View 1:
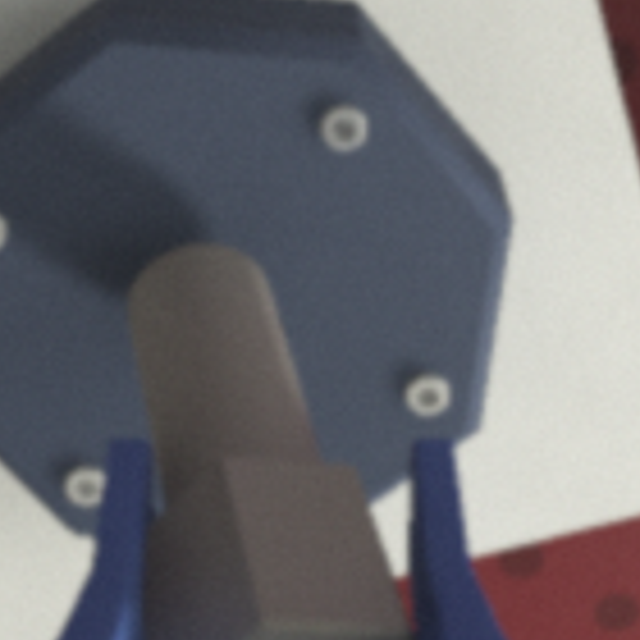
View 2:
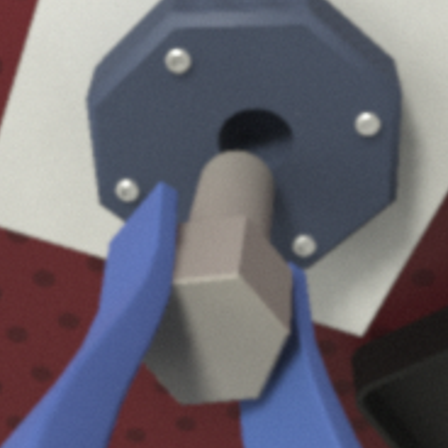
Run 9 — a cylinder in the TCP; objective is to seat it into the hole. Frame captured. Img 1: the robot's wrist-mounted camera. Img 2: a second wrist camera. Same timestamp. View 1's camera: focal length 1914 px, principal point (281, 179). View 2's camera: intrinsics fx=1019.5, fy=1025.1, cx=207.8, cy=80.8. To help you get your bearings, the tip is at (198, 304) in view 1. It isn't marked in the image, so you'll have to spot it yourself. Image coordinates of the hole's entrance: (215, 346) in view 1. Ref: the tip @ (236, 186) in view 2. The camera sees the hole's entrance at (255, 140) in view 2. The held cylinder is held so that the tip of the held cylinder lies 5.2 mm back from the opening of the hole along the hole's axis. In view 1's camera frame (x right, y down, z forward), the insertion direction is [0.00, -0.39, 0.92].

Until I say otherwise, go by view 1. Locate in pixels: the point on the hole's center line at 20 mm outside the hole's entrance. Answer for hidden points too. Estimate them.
(208, 448)
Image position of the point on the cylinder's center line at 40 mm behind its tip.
(271, 591)
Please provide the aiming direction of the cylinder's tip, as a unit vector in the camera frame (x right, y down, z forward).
[-0.18, -0.52, 0.84]
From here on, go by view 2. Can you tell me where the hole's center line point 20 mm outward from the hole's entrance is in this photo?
(255, 206)
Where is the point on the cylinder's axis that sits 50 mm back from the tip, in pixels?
(211, 327)
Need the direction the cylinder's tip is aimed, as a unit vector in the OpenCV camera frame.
[0.10, -0.29, 0.95]
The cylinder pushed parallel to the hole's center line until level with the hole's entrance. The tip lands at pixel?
(237, 170)
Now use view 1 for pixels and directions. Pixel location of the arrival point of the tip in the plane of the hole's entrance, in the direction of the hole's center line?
(200, 280)
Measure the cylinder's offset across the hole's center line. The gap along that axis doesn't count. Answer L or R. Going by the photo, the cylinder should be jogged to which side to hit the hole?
R
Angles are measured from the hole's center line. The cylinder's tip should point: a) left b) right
b
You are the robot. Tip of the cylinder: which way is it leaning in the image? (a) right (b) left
b
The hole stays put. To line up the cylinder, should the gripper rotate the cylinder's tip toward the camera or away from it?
Rotate the tip 8° away from the camera.
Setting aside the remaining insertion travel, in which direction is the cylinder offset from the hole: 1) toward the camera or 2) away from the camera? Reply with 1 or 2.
1
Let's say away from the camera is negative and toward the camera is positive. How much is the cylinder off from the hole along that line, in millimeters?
+7.2 mm
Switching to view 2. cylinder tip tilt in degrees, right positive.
3
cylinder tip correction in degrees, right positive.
-3
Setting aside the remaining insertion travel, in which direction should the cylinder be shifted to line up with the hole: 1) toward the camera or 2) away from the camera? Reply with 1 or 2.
1
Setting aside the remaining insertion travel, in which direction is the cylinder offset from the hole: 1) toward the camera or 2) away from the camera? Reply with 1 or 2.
2
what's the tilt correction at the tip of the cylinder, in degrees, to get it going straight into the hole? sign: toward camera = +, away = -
+13°
